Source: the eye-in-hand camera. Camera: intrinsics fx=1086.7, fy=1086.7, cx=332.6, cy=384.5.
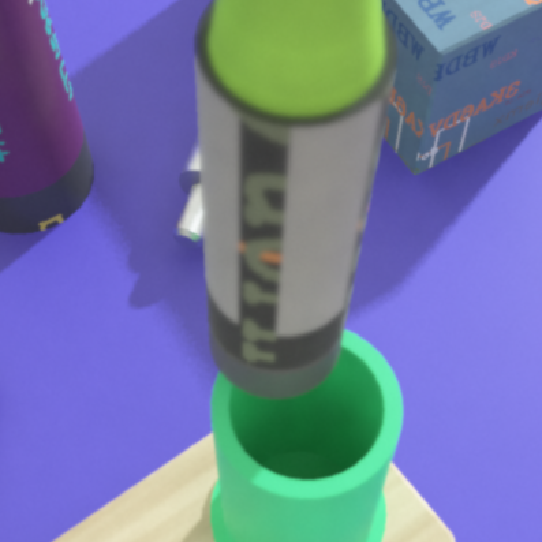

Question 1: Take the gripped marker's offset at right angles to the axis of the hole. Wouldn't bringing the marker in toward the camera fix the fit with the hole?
Yes

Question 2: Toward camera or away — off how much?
7.3 mm away from the camera.

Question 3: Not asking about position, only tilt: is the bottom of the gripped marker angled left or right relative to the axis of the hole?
Left

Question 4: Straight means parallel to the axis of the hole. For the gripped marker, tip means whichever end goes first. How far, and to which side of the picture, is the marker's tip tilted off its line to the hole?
2° to the left

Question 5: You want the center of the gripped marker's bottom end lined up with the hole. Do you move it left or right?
Right

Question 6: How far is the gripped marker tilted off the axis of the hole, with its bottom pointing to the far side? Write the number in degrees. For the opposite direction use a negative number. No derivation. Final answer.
0

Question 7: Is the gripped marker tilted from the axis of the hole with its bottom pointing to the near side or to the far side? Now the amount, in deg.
0 degrees
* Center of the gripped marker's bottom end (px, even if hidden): (275,341)
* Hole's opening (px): (307,406)
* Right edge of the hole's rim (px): (384,410)
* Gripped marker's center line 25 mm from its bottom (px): (283,226)
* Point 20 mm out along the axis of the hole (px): (313,328)
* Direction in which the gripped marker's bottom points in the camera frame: [-0.08, 0.42, 0.91]
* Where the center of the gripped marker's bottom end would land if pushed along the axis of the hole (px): (274,350)
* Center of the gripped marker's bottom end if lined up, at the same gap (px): (307,399)
